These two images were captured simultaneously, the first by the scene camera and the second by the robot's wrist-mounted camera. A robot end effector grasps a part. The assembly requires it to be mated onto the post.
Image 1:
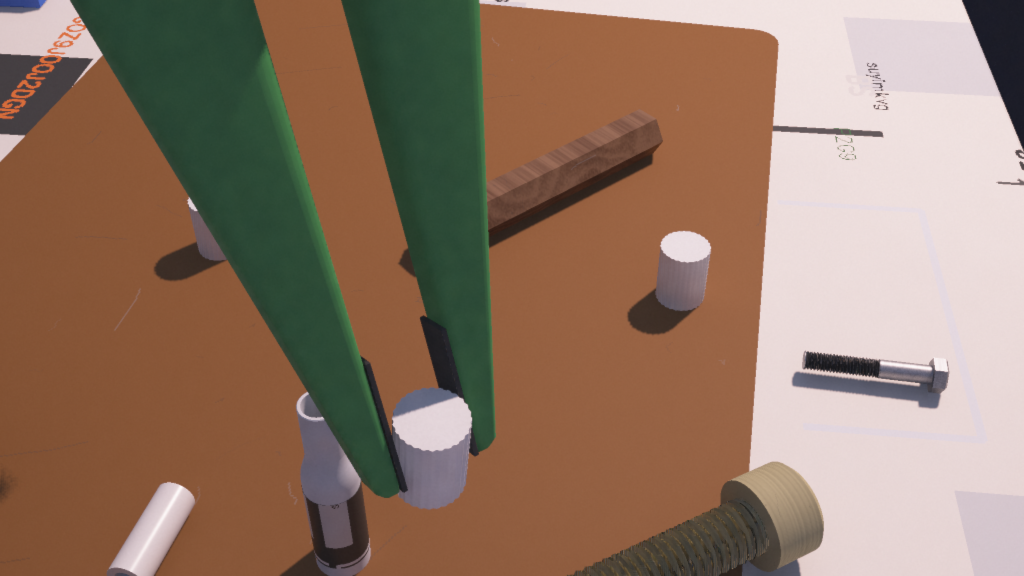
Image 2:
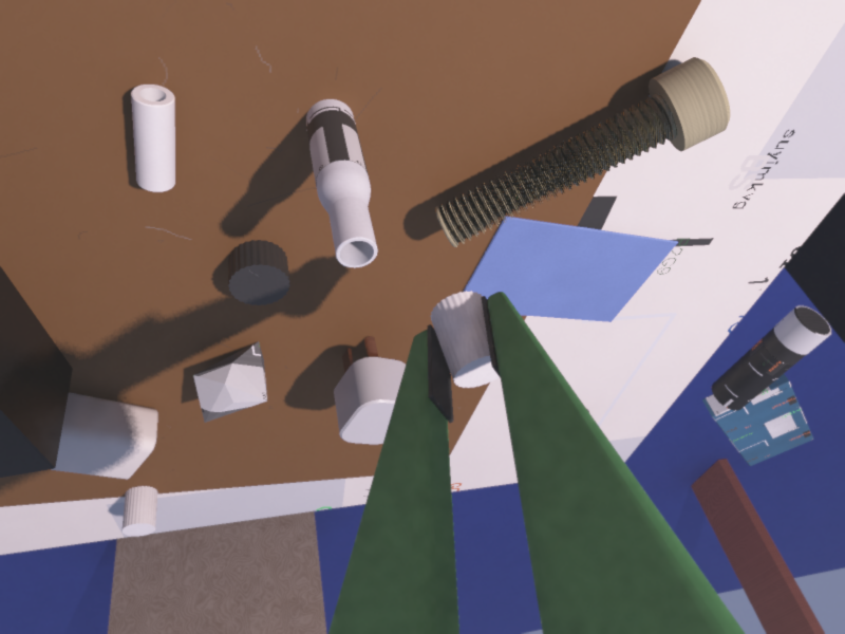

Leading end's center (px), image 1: (428, 477)
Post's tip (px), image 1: (318, 404)
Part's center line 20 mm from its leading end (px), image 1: (432, 420)
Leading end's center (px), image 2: (457, 309)
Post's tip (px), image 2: (356, 253)
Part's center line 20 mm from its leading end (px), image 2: (482, 369)
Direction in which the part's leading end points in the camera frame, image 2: [-0.29, -0.80, 0.53]
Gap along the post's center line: 2.5 mm
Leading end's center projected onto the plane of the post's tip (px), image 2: (455, 302)
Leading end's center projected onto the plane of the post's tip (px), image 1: (429, 485)
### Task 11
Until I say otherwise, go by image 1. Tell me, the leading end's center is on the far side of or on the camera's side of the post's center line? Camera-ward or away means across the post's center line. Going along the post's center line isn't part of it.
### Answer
Camera's side
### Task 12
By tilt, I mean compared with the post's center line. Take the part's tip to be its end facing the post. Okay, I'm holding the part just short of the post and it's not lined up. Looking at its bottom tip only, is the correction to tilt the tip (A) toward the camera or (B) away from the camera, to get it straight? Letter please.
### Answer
A
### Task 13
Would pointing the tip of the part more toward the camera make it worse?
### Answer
No
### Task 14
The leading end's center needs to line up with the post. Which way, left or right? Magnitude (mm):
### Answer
Left, 22.0 mm
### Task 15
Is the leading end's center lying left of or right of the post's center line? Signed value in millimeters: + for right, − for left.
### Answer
22.0
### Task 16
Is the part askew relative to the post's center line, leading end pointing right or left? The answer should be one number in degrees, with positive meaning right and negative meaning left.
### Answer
-4.0
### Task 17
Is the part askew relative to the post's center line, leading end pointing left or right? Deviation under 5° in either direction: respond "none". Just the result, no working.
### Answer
none
